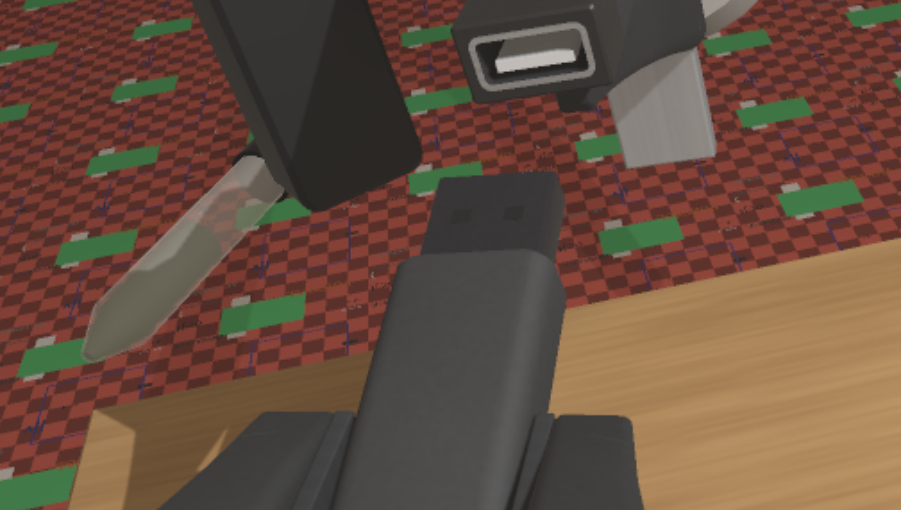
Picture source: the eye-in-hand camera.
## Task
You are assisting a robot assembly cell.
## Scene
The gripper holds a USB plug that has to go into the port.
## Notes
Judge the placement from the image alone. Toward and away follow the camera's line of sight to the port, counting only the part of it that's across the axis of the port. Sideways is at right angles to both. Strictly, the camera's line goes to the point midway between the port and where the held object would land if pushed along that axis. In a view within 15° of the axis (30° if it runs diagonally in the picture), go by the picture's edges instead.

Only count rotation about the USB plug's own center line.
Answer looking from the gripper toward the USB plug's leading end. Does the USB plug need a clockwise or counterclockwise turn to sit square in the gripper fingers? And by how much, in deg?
6° clockwise

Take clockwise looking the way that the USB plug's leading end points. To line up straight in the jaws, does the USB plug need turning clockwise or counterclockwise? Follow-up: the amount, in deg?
6° clockwise

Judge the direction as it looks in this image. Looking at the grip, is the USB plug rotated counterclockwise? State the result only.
Yes
